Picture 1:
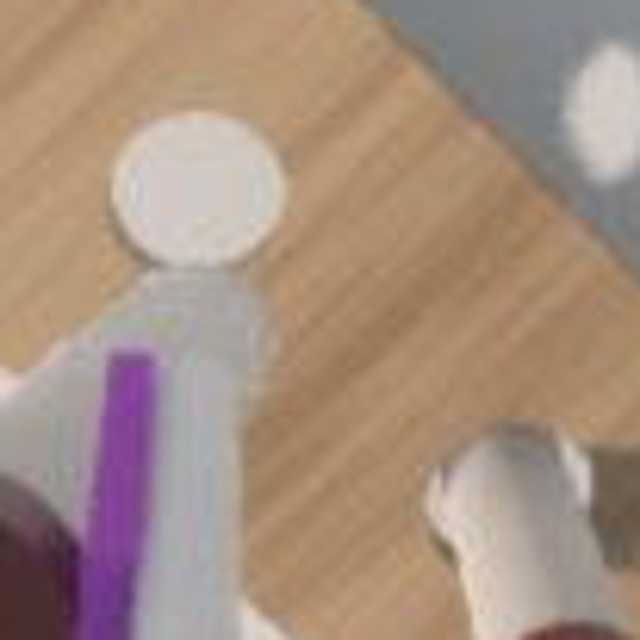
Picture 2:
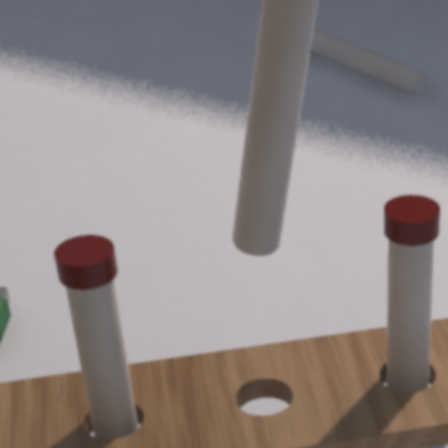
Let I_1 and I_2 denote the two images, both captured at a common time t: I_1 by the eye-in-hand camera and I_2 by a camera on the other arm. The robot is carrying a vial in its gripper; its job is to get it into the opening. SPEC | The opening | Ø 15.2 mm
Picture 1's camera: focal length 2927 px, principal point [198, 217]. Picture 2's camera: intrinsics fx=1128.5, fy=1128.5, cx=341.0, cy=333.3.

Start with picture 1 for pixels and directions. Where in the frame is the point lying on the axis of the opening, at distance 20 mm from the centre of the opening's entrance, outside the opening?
[195, 258]
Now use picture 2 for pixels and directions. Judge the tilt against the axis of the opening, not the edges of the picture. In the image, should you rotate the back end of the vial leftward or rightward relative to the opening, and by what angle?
Leftward, 10°
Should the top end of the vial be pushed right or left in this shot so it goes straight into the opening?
Left.
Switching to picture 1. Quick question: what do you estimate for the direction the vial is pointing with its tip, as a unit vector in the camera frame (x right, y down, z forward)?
[0.12, -0.09, 0.99]
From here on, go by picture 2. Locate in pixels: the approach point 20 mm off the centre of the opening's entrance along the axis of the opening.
[259, 334]
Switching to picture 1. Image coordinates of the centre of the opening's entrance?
[197, 200]
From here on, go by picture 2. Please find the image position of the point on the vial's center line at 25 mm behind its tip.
[269, 148]
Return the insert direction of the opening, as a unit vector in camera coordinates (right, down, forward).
[0.01, 0.80, 0.59]
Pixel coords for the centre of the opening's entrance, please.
[264, 396]
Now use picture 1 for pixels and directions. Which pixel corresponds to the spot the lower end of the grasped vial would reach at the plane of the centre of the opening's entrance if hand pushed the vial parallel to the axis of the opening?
[200, 190]
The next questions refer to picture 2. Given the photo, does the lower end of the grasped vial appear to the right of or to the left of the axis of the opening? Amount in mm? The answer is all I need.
0.5 mm right
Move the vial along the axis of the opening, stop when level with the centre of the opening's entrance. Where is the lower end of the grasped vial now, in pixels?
[266, 398]
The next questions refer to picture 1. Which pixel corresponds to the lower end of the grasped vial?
[195, 341]
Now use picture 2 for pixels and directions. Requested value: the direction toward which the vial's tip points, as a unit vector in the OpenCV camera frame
[-0.16, 0.81, 0.57]
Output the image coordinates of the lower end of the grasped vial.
[255, 244]
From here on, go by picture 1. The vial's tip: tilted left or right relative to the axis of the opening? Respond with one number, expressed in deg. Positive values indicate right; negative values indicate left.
7
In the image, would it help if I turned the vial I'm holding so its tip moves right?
No
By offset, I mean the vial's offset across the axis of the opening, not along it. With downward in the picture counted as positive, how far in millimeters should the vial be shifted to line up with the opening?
+0.9 mm
